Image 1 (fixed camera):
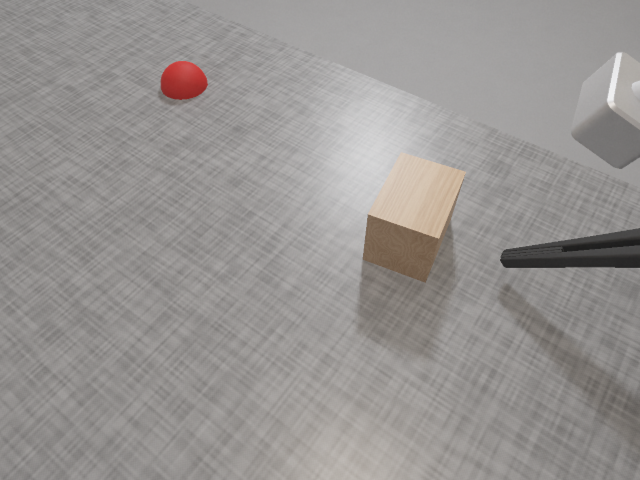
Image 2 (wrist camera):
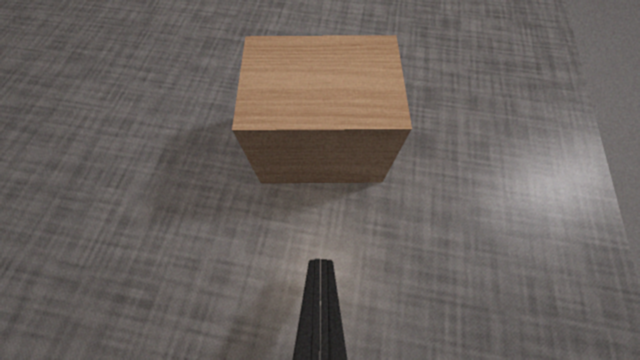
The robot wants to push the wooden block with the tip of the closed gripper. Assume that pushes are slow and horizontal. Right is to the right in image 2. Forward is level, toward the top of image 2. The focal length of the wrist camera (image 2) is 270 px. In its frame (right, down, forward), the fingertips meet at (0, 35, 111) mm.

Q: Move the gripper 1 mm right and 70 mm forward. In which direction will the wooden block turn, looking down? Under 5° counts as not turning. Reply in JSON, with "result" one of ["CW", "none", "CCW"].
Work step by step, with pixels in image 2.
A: The push goes from (320, 265) to (321, 123).
In image 2, it goes mostly up.
The center of mass is at (321, 117). Projected to the push's height, it's at (321, 129).
The push's line passes through the center of mass.
Pushing up, through the center of mass, slides it with almost no turn.
Answer: {"result": "none"}

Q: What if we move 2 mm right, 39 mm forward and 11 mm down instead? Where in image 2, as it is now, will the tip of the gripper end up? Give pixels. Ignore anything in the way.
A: (325, 187)

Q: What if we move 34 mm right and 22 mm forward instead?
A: (398, 214)
